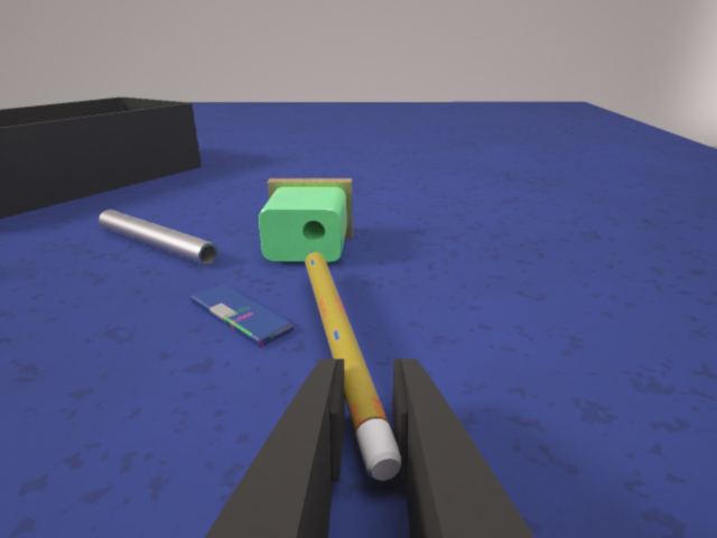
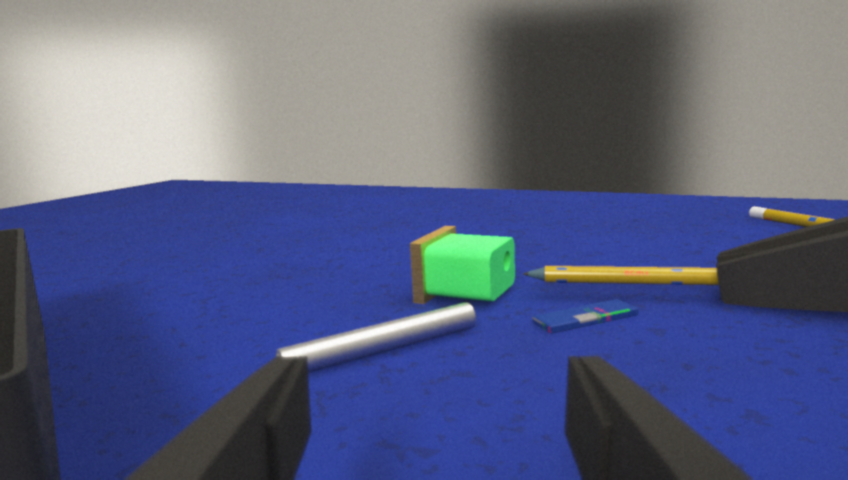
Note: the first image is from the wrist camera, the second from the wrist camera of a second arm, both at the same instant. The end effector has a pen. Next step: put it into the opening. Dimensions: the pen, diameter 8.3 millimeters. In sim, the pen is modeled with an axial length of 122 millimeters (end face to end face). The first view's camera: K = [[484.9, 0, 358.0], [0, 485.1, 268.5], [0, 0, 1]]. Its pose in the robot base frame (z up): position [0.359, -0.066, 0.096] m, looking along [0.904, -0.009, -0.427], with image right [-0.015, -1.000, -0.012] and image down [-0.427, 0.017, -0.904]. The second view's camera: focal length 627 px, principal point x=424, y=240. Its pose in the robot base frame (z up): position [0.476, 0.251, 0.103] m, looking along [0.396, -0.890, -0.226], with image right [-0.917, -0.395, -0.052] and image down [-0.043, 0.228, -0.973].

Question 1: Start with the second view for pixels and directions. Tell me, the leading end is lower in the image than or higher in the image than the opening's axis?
lower
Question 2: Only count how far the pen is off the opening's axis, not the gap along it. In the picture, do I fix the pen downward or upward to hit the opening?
Fix it upward in the picture.
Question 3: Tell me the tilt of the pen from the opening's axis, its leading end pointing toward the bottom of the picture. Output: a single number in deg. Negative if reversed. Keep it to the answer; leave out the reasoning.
4
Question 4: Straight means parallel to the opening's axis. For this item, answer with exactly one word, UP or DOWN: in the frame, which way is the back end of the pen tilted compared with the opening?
UP
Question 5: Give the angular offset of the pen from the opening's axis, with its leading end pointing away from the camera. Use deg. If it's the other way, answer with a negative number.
-15
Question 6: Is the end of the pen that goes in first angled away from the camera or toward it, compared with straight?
toward
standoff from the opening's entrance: 8.5 mm
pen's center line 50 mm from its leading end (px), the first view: x=330, y=307
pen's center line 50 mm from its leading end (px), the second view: x=626, y=275
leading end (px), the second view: x=523, y=273
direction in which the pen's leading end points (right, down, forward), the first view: [-0.22, -0.42, 0.88]
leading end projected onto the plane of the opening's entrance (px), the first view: x=314, y=244
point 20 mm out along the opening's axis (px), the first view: x=307, y=248
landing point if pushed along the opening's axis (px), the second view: x=507, y=272
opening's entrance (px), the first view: x=313, y=231
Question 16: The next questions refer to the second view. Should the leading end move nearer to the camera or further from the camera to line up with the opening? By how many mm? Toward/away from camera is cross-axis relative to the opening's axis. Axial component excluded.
nearer, 1.6 mm
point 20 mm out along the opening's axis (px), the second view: x=545, y=263
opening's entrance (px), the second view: x=507, y=260
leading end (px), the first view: x=311, y=251
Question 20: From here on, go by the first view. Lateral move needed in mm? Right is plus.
-2.0 mm
